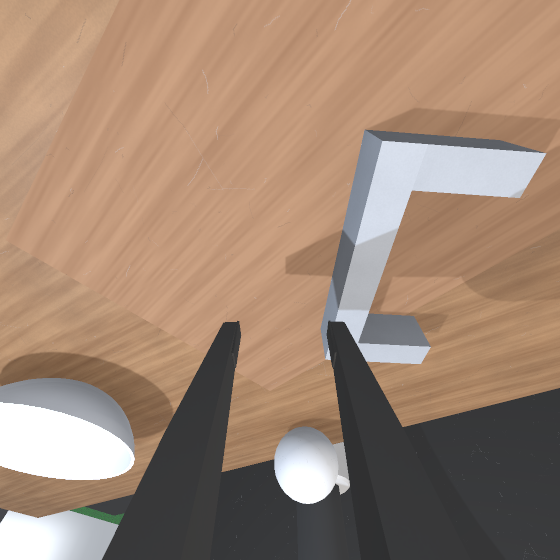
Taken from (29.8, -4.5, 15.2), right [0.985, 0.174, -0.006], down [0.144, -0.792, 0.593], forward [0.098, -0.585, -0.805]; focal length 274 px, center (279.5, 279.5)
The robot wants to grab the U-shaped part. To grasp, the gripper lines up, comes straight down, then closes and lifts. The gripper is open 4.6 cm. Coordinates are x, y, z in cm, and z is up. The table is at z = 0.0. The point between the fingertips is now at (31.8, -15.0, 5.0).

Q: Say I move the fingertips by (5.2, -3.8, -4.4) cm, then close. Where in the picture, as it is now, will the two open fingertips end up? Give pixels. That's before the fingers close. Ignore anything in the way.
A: (311, 328) and (372, 328)

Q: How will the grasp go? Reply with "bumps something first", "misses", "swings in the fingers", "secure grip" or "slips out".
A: bumps something first
